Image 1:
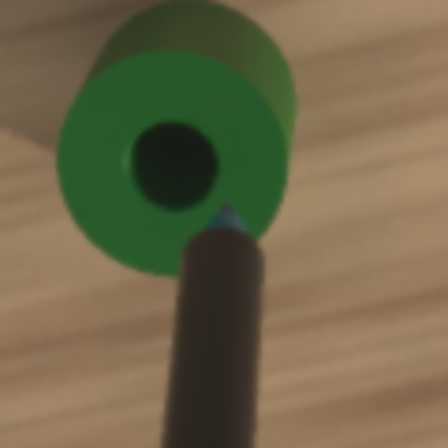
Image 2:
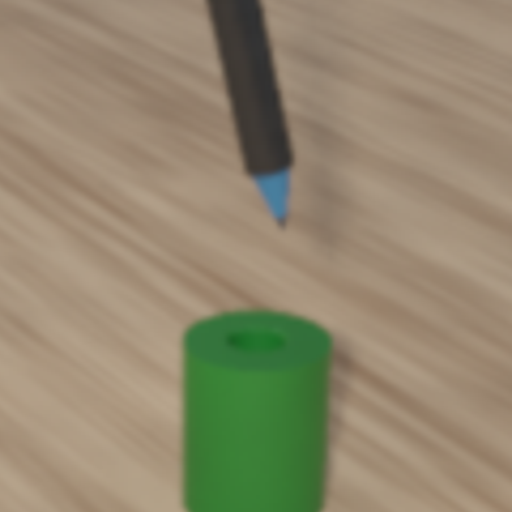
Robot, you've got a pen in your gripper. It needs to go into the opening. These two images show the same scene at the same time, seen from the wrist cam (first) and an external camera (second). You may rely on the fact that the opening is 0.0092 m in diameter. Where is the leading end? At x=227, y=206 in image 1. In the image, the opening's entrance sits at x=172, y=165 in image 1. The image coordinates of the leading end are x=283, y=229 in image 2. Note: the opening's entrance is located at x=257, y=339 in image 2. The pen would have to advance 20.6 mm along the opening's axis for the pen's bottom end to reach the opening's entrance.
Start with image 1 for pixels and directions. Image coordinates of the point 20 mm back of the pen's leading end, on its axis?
x=218, y=318

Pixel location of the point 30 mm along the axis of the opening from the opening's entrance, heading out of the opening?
x=145, y=246

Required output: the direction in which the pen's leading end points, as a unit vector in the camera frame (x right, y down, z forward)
[0.02, -0.57, 0.82]

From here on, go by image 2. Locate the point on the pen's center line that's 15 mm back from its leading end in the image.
x=263, y=136

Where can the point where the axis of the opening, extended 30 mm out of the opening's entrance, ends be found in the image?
x=261, y=154

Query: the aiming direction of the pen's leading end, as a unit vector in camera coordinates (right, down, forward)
[0.23, 0.78, 0.59]

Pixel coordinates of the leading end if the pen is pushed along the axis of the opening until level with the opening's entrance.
x=279, y=355

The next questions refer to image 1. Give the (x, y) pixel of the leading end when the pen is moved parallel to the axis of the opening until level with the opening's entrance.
x=238, y=154

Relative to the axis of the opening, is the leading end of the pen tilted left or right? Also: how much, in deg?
1° left

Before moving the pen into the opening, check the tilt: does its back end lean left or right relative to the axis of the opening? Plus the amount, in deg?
1° right

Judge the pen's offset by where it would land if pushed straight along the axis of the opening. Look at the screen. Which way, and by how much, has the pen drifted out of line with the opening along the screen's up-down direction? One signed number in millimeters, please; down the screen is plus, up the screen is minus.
-1.3 mm

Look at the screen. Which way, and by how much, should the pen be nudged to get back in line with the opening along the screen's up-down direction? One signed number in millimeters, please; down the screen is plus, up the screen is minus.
+1.3 mm

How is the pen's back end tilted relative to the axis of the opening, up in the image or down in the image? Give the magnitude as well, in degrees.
14° down

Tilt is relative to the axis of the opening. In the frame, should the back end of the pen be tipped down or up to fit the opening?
up

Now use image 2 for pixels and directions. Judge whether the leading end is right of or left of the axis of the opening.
right

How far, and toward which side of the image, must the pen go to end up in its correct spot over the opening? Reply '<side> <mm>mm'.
left 3.6mm
